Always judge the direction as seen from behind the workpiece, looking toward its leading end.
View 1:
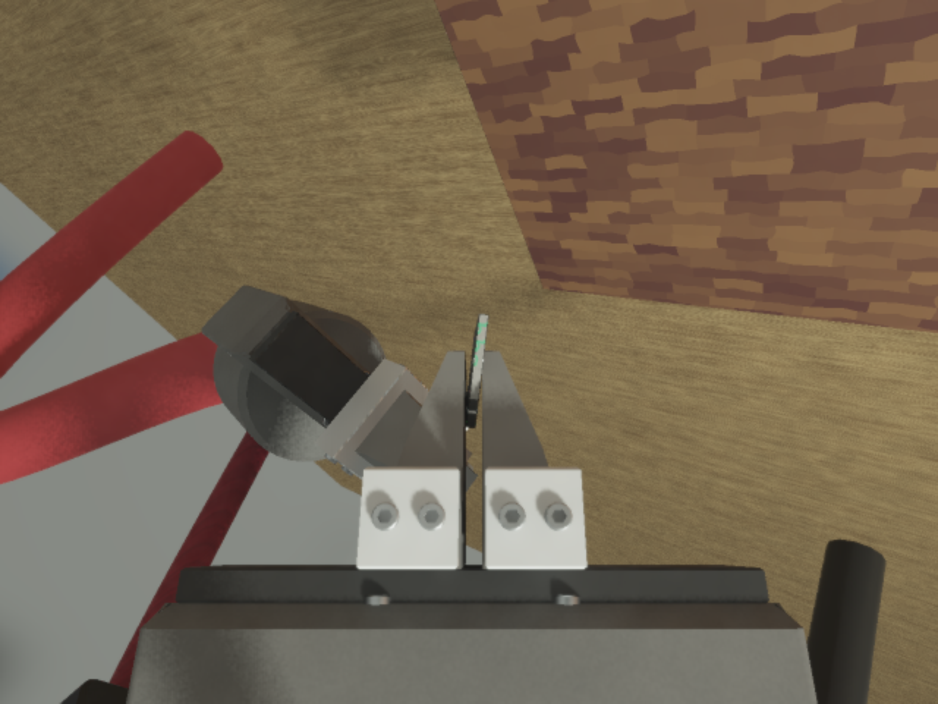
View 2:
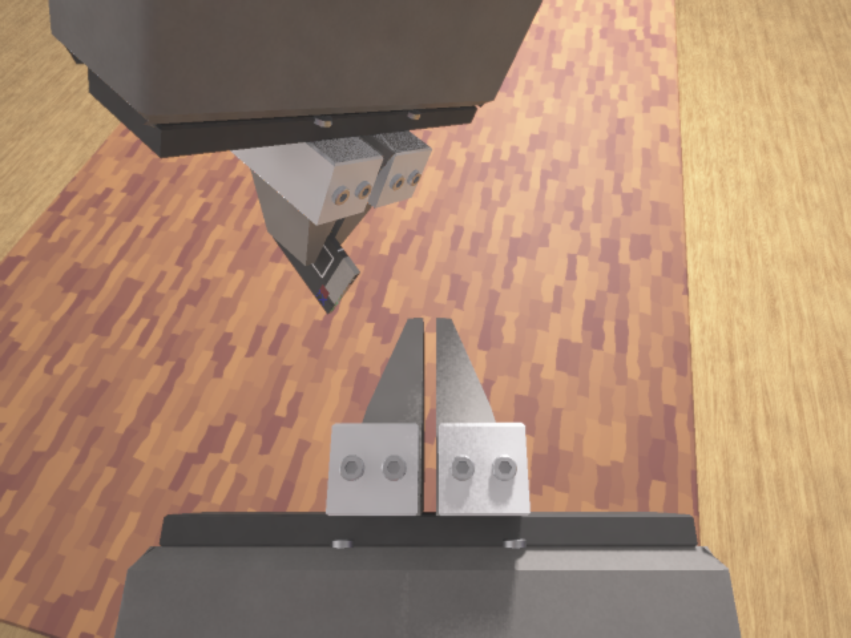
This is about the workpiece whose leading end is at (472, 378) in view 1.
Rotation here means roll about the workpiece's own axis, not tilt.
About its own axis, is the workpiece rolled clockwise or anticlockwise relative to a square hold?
Clockwise
